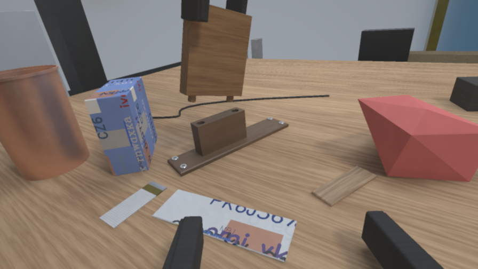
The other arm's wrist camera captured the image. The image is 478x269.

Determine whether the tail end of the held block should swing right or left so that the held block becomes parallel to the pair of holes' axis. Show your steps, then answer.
Tip at (211, 101)
50 mm back along its center line: (217, 39)
If it were straight, that would be at (202, 39)
The difference has a component of 14.7 px right
At about 1.29 px/mm, that's 14.7 / 1.29 = 11.4 mm
Its tail end leans asin(11.4 / 50) = 13° that way, so its tip points left
Answer: left
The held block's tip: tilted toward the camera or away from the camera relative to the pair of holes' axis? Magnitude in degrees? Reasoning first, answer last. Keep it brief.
If it were straight, the held block would be seen about 72° from end-on
It's seen about 79° from end-on
Its tail end leans 79 - 72 = 7° away from the camera, so its tip points toward the camera
Answer: toward, 7 deg
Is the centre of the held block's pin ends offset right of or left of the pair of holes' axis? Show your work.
Tip at (211, 101), pair of holes at (218, 116)
Gap along the axis ≈ 16.0 mm
Pushed straight in, it lands at (214, 118)
Its miss has a component of 4.7 px left
Scale that way ≈ 1.12 px/mm
Offset = 4.7 / 1.12 = 4.2 mm
Answer: left
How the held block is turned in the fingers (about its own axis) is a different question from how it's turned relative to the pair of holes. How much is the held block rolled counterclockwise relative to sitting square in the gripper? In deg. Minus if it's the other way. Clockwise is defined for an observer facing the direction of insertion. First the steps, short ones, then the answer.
Across its tip, its midline runs from (188, 101) to (232, 101)
Square in the fingers, that would run from (196, 104) to (223, 99)
So it's rolled about 28° clockwise
Answer: -28
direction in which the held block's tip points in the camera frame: [-0.13, 0.95, 0.29]
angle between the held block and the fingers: 0 deg
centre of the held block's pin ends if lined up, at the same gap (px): (216, 99)
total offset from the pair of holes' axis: 6.1 mm
